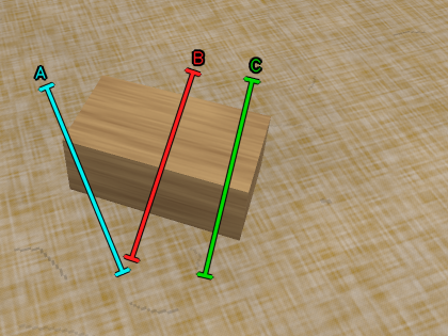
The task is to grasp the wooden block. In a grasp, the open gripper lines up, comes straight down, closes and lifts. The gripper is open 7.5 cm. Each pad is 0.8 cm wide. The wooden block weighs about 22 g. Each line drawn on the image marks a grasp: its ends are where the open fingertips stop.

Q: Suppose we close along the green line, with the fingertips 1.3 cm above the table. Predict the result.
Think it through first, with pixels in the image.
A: Open fingertips: (204, 275) and (252, 80)
Way in: clear.
The fingers overlap it by 1.0 cm from their tips.
Width at the pads: 2.9 cm
Once gripped, the pads press on it head-on.
Weight: about 22 g
Center of mass: (167, 153), 2.0 cm horizontally from the middle of where it's gripped
The pads can hold that.
Answer: It's held firmly, and lifts cleanly.
